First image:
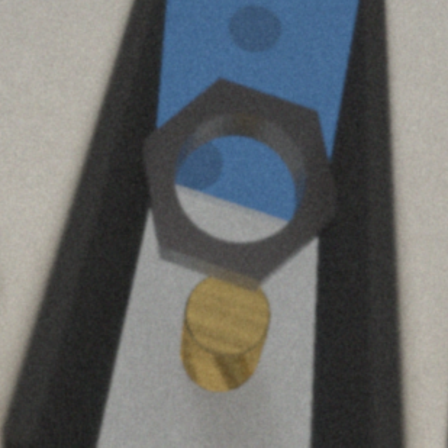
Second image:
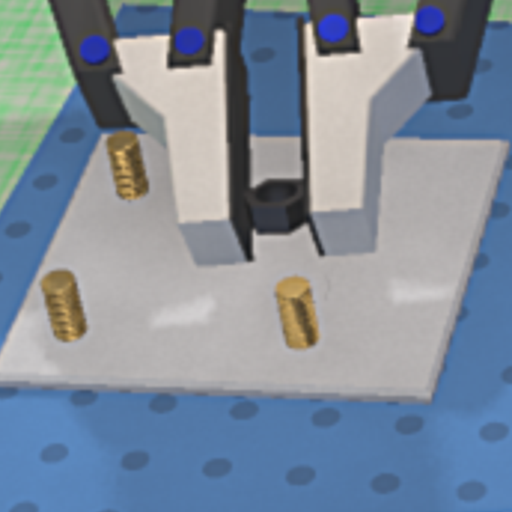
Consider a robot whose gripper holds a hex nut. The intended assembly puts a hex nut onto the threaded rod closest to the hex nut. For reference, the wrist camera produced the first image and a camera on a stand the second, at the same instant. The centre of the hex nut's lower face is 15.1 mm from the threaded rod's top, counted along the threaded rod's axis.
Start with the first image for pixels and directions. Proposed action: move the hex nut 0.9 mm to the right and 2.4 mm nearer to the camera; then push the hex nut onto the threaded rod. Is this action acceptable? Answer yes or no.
No. Swing the hex nut's tail end 10° further from the camera, pivoting on its bottom. Then make that move, and push it straight on.
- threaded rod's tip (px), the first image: x=227, y=313
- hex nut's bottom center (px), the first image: x=234, y=195
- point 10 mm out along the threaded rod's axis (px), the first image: x=237, y=267
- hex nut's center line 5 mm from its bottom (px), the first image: x=240, y=177
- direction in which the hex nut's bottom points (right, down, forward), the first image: [-0.04, 0.31, 0.95]
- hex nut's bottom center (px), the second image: x=281, y=221
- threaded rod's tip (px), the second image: x=292, y=286
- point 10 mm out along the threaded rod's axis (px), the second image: x=282, y=237
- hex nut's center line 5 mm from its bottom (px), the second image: x=276, y=193
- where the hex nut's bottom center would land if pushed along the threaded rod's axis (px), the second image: x=296, y=295
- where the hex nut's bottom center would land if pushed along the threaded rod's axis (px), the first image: x=220, y=275
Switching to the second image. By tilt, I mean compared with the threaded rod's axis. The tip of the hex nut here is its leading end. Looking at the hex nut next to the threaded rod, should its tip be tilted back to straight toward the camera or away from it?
Its tip should be tilted back away from the camera.
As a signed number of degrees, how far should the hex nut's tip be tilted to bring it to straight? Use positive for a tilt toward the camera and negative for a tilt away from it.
-10°
